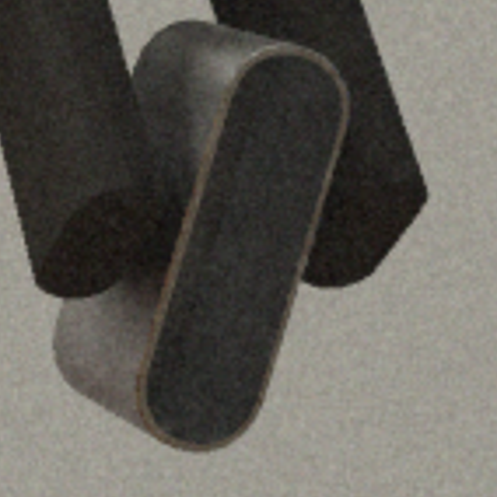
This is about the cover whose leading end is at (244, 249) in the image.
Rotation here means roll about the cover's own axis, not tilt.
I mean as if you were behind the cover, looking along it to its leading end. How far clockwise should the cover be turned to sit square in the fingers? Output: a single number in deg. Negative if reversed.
+16
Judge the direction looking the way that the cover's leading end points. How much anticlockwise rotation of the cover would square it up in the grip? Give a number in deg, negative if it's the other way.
-16
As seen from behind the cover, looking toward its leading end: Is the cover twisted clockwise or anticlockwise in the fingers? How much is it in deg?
Anticlockwise, 16°
